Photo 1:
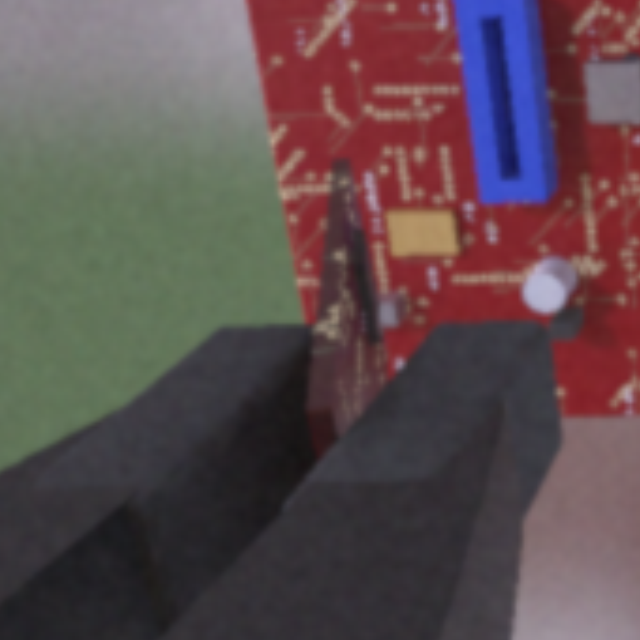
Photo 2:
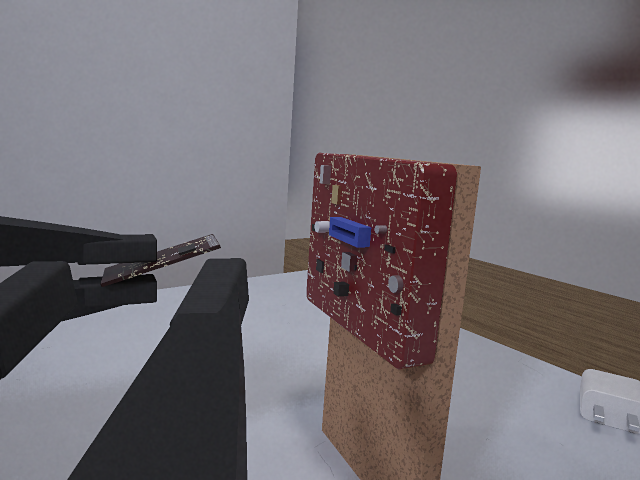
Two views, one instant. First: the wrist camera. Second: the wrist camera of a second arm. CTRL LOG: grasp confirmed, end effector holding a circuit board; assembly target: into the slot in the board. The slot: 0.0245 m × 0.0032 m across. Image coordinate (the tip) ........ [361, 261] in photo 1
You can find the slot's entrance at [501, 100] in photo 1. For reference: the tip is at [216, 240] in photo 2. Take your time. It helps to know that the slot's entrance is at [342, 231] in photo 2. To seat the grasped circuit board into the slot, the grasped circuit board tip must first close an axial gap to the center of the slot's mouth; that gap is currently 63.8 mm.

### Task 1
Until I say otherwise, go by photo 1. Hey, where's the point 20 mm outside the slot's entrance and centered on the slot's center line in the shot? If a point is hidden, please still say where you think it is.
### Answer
[458, 136]

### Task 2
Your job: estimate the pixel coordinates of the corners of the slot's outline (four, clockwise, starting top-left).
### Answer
[479, 16], [501, 15], [522, 180], [500, 181]

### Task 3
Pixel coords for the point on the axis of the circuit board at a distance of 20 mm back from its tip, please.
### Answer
[357, 353]

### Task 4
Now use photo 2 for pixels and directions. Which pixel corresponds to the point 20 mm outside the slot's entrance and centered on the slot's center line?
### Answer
[307, 232]

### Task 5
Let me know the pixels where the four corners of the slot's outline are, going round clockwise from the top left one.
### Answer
[332, 224], [355, 233], [354, 239], [331, 230]

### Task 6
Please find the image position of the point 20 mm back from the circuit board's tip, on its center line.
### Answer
[172, 254]

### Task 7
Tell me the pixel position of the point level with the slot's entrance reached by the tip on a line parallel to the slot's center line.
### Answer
[340, 237]

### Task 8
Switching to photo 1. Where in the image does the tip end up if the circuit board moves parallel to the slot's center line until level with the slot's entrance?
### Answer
[526, 110]

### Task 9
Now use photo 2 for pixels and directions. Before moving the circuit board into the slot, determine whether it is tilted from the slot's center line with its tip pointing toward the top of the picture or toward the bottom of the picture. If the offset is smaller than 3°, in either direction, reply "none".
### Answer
up

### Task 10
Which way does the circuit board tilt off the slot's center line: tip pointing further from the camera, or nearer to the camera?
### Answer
nearer

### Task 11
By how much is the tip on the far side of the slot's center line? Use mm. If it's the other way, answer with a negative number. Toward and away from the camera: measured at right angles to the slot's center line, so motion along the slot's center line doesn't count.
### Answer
2.3

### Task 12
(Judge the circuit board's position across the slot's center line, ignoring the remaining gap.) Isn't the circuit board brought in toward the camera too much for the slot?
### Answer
No

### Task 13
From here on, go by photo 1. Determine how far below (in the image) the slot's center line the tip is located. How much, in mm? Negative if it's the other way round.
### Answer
1.6

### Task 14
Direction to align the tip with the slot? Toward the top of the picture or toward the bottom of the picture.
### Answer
up
